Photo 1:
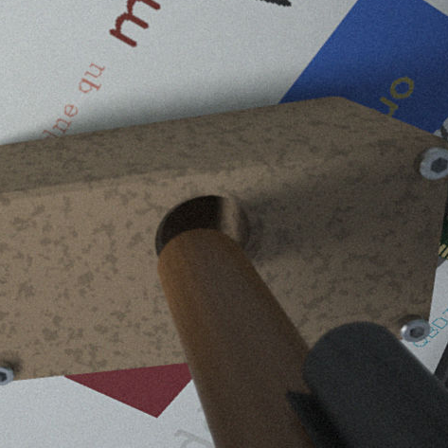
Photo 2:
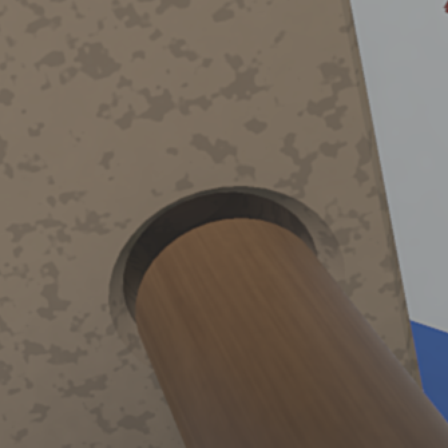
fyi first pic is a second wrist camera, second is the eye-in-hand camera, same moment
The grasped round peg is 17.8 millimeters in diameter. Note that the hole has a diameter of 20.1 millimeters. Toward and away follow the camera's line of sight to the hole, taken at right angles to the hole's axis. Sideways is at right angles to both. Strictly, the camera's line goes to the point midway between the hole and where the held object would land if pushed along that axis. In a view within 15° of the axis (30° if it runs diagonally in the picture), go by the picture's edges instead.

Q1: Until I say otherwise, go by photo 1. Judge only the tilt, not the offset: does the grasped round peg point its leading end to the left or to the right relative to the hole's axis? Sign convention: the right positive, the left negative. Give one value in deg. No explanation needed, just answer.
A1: 1

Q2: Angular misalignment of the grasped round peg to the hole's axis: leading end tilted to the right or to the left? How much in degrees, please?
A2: right, 1°

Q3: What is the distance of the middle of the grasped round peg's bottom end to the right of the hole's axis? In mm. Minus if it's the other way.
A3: -4.3

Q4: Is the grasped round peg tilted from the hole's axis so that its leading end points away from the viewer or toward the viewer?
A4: away

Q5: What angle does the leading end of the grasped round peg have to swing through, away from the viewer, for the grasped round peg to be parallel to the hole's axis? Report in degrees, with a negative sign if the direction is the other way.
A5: -3

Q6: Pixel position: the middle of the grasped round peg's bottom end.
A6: (200, 266)

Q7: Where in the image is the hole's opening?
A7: (208, 239)

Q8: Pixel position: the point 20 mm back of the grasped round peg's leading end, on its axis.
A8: (239, 344)

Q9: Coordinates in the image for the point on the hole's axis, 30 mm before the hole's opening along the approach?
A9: (282, 357)

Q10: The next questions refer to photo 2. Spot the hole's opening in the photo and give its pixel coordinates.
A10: (226, 289)

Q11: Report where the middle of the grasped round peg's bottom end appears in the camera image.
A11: (230, 304)

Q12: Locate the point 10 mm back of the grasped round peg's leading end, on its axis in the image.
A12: (275, 381)

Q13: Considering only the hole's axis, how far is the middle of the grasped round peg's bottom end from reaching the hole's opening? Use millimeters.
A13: 7.0 mm

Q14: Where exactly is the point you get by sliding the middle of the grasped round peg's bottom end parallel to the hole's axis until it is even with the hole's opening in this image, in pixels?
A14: (207, 257)

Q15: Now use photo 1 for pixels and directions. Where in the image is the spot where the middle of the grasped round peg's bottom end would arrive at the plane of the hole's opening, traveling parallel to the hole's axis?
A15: (189, 245)

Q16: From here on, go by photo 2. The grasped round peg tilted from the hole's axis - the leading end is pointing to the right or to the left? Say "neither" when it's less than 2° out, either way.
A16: left

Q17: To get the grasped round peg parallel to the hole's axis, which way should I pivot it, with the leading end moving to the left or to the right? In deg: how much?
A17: right, 3°
